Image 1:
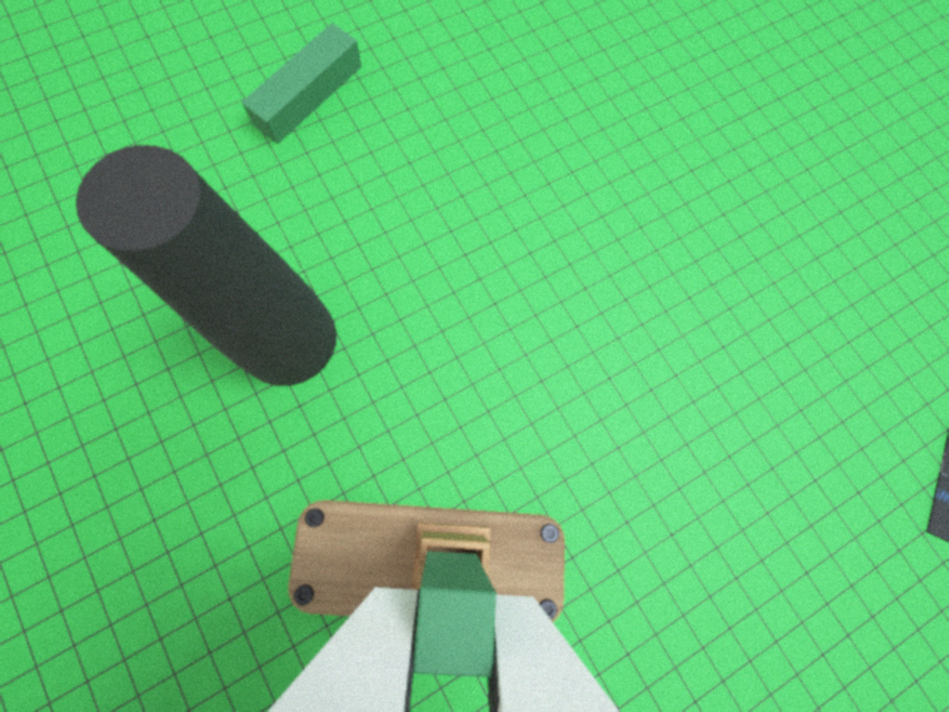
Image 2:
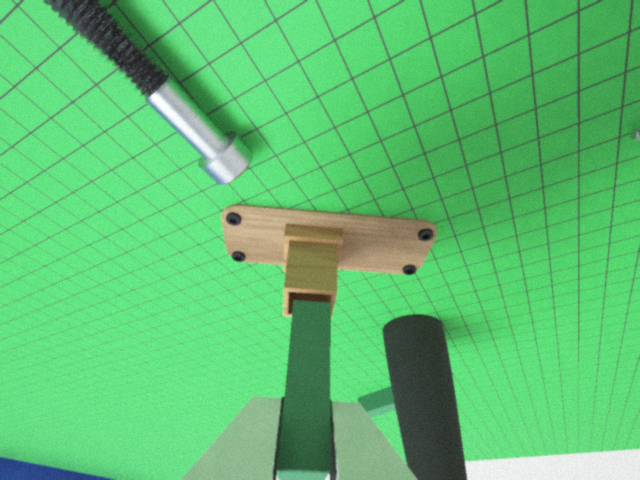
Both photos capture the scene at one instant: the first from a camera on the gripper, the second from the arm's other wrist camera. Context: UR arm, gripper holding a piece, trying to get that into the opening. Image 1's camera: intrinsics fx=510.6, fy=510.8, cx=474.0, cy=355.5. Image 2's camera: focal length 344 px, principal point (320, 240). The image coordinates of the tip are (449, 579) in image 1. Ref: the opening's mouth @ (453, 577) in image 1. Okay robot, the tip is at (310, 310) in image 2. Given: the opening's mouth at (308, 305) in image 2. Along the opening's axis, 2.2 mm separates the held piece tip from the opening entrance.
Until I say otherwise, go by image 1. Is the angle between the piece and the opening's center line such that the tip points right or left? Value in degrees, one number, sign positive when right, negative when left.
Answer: 0
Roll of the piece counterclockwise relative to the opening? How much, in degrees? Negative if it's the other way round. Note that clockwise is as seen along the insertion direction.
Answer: 0
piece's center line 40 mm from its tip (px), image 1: (454, 619)
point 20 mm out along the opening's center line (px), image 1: (455, 593)
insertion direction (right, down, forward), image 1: [-0.06, 0.24, 0.97]
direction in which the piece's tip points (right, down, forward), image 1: [-0.07, 0.24, 0.97]
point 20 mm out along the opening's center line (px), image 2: (305, 360)
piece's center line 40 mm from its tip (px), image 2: (304, 439)
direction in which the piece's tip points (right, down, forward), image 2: [0.03, -0.73, 0.68]
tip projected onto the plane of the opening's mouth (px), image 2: (311, 305)
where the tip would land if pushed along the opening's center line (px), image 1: (449, 577)
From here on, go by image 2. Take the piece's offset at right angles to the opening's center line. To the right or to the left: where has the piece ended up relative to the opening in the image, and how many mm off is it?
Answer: To the right, 0.8 mm
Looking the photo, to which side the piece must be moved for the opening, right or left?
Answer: Left
